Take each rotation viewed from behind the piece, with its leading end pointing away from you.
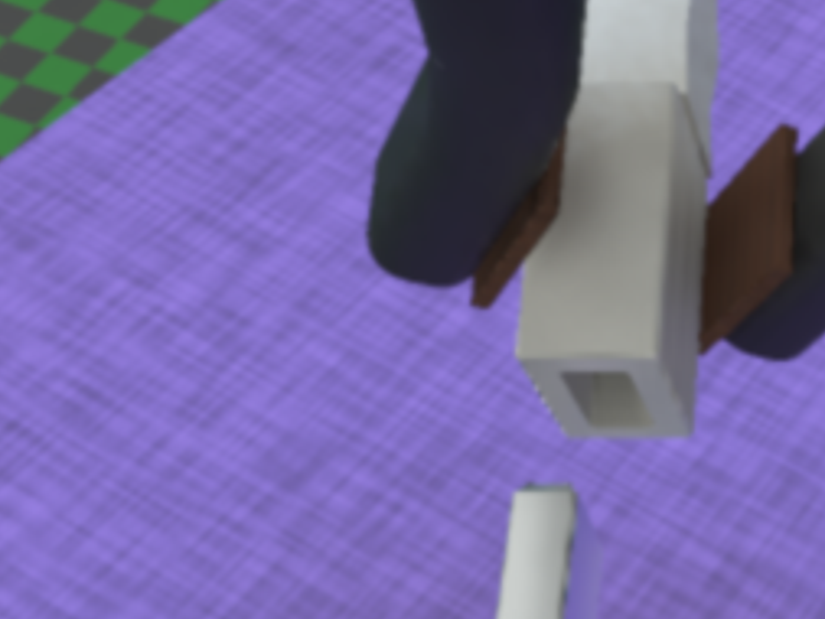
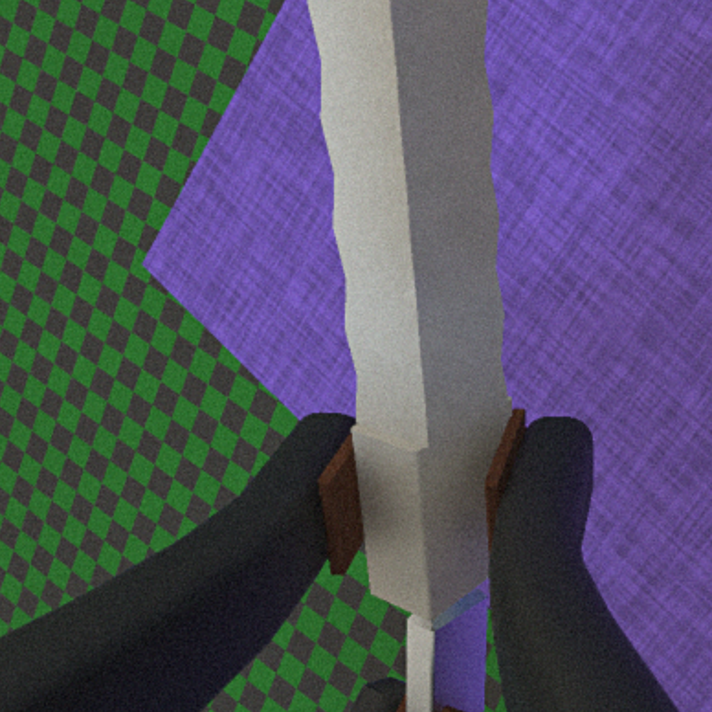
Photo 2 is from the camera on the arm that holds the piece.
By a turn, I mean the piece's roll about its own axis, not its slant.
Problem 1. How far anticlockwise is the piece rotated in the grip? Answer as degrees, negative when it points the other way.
-31

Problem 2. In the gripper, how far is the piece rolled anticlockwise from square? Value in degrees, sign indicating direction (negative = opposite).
-31

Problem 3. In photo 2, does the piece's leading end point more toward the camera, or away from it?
away
